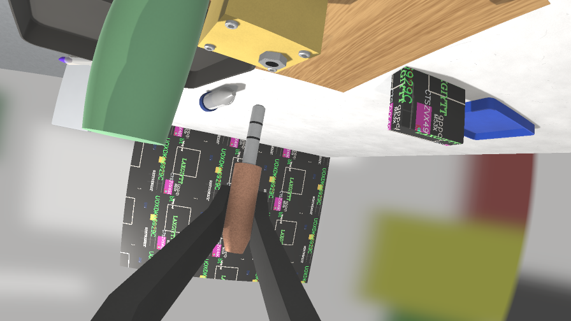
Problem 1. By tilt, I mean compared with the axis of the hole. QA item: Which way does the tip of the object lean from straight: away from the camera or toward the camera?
The tip leans 8° away from the camera.
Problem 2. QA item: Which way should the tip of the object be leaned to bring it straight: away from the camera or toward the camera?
The tip should be leaned 8° toward the camera.
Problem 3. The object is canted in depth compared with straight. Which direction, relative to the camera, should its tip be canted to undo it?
Toward the camera
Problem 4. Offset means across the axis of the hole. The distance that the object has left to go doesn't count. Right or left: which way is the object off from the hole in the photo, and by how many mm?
Left, 2 mm
